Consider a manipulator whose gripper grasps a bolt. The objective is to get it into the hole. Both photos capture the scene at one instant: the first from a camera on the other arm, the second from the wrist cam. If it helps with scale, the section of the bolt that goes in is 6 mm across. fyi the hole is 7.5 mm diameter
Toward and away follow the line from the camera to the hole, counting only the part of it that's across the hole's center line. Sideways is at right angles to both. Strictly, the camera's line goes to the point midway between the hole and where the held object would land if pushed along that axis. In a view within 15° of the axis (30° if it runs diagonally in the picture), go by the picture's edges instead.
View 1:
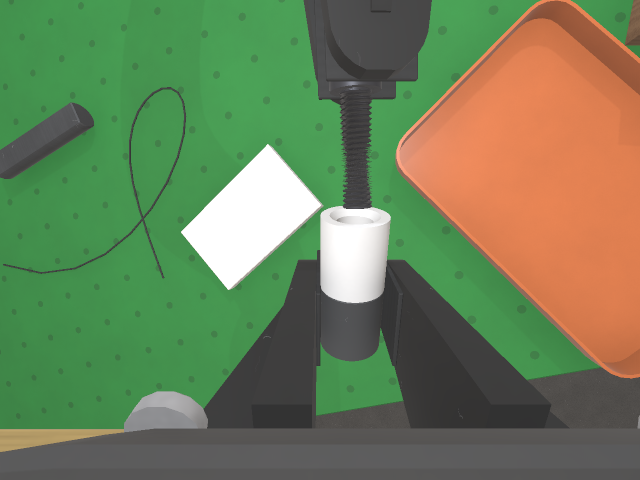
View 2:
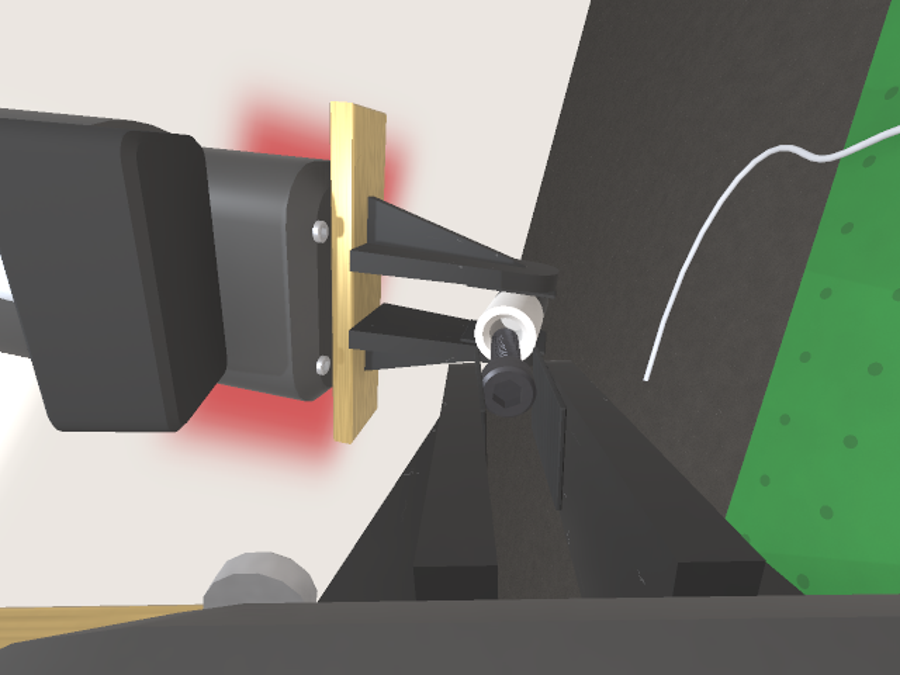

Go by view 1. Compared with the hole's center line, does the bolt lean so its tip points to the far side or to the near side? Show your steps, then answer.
If it were straight, the bolt would be seen about 73° from end-on
It's seen about 83° from end-on
Its rear end leans 83 - 73 = 10° to the far side, so its tip points to the near side
So: near side

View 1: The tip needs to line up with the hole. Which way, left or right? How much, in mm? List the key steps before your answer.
Tip at (357, 207), hole at (355, 215)
Gap along the axis ≈ 1.6 mm
Pushed straight in, it lands at (357, 215)
Its miss has a component of 1.8 px right
Scale that way ≈ 5.08 px/mm
Offset = 1.8 / 5.08 = 0.4 mm
So: 0.4 mm left
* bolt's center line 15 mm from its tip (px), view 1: (355, 127)
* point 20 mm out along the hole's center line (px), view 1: (360, 105)
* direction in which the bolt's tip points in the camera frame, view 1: [0.04, 0.98, 0.22]
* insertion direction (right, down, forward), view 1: [0.00, 0.92, 0.39]
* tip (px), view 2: (504, 340)
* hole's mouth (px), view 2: (504, 335)
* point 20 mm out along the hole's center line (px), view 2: (485, 372)
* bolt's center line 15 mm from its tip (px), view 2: (506, 366)
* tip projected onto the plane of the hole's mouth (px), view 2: (506, 337)
